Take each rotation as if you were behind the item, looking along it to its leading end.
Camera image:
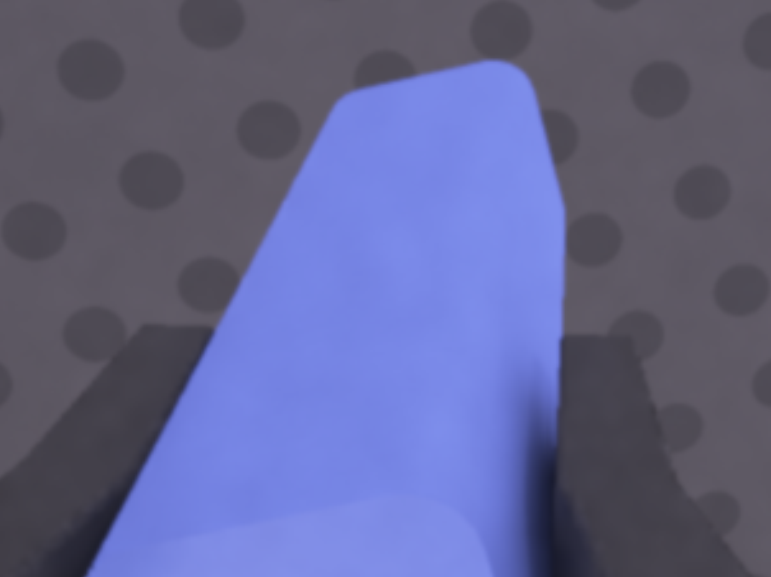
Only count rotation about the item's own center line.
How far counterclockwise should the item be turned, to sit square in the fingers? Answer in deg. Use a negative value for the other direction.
-14.7
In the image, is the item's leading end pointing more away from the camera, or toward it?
away
